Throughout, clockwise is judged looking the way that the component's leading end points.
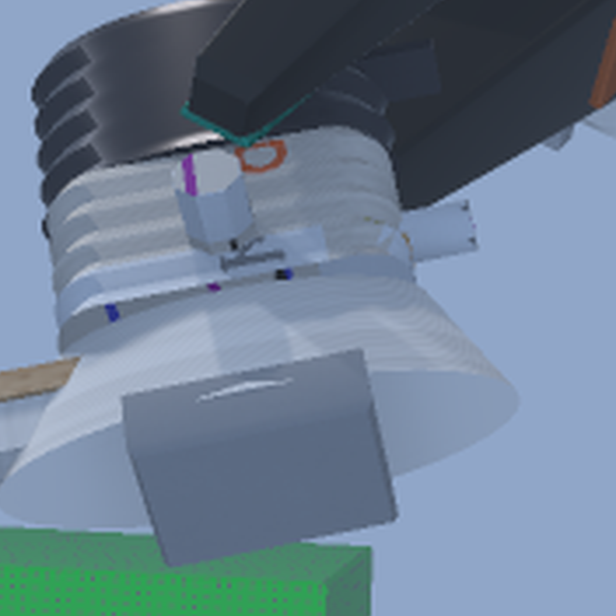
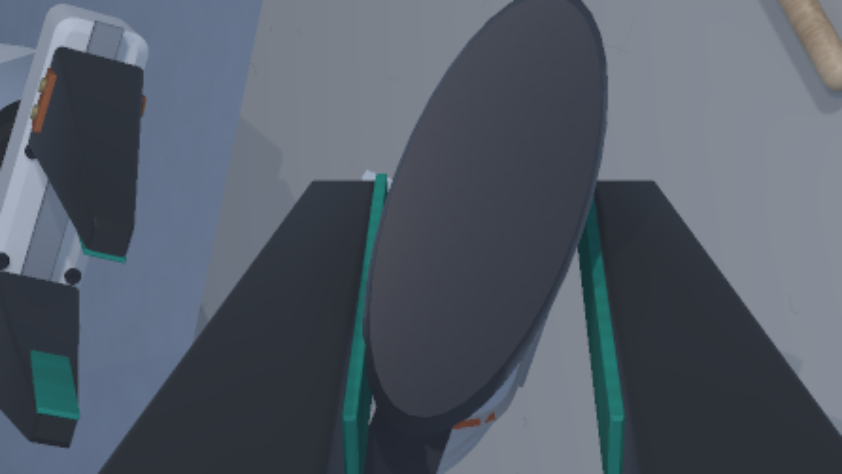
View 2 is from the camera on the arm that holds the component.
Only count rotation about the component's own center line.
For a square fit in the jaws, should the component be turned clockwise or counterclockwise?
Counterclockwise
